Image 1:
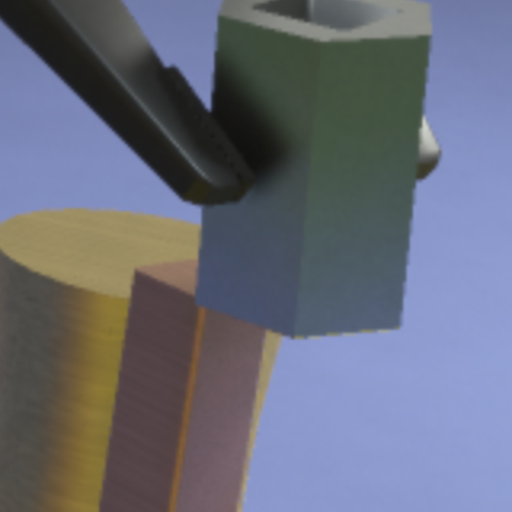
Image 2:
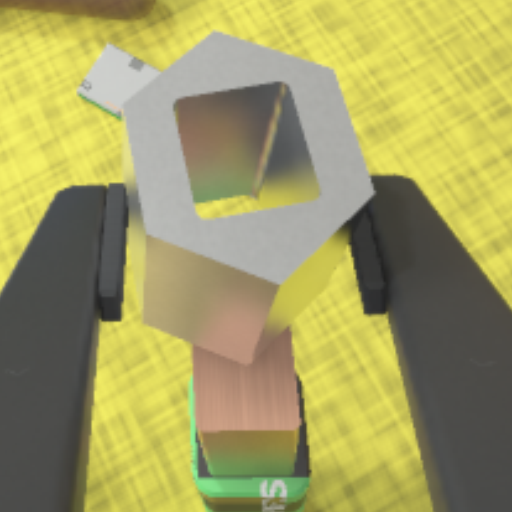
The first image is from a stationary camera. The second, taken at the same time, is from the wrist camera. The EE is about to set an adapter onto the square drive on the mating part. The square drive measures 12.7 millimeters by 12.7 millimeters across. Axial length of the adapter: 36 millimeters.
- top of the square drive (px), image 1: (203,278)
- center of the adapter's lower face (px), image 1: (299,297)
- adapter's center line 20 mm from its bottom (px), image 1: (313,138)
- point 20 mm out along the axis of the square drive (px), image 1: (227,122)
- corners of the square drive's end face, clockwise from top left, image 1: (131,267), (202,257), (276,289), (205,300)
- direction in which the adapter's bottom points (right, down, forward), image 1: [-0.04, 0.96, 0.27]
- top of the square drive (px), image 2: (243,371)
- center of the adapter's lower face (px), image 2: (221,251)
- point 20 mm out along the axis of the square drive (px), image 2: (240,332)
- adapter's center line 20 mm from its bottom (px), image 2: (233,199)
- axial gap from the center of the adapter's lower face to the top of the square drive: 2.0 mm
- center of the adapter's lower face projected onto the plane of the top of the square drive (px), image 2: (221,255)
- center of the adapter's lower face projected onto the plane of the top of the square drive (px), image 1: (296,312)

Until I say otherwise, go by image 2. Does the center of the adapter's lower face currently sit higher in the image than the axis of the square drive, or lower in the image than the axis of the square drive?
higher

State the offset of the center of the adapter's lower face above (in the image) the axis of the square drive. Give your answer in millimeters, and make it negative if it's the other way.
13.8

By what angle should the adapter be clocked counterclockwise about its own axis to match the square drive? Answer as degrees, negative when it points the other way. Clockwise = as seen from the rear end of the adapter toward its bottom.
-9.7

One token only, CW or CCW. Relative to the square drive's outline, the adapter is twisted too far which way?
CCW

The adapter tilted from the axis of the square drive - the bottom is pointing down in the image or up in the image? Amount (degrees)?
0.1 degrees down
